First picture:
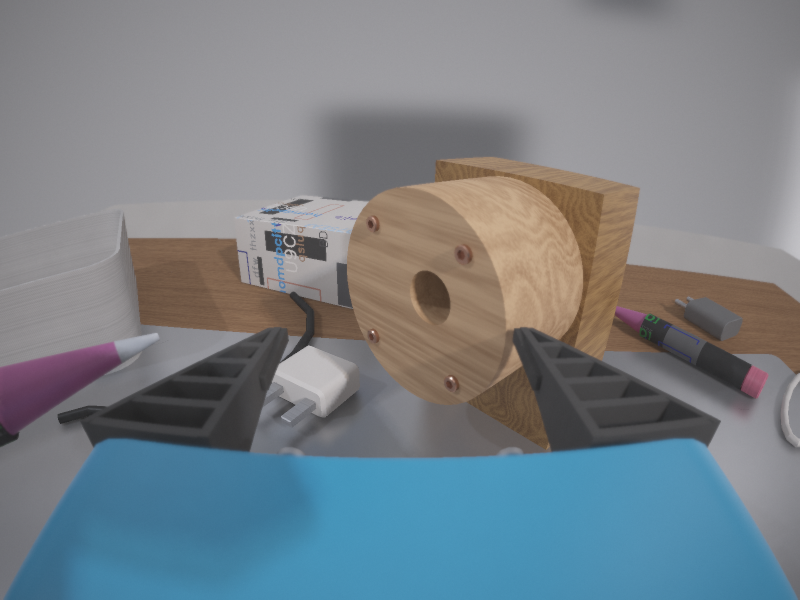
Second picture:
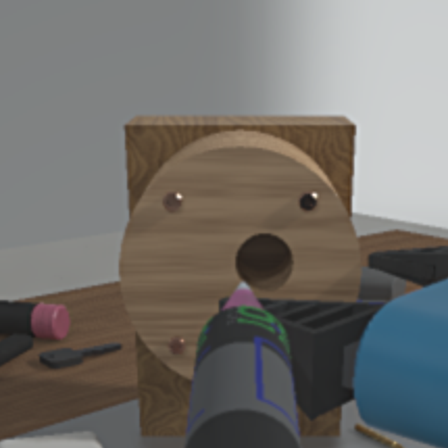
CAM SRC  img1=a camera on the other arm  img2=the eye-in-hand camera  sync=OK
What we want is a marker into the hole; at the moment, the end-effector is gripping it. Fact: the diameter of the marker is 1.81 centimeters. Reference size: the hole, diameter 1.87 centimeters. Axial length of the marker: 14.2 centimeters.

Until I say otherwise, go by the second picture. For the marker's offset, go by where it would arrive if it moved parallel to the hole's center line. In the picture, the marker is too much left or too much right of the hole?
Too much left
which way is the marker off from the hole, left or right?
left
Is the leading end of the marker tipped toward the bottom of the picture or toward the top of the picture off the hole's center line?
up
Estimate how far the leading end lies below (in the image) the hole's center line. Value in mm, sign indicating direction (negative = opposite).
-12.5
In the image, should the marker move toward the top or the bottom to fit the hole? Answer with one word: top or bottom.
bottom
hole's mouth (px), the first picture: (429, 298)
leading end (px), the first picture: (158, 336)
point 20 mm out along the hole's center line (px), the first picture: (382, 315)
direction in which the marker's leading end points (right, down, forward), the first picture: [0.75, -0.33, 0.58]
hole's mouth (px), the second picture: (264, 263)
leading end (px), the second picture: (243, 286)
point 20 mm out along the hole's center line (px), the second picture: (265, 277)
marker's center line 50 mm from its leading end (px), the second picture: (242, 364)
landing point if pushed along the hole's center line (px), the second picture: (242, 222)
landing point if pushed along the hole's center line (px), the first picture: (416, 256)
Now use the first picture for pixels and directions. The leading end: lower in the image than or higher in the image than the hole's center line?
higher
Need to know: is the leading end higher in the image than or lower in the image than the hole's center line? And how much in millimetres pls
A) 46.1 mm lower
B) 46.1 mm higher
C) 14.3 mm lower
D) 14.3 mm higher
D
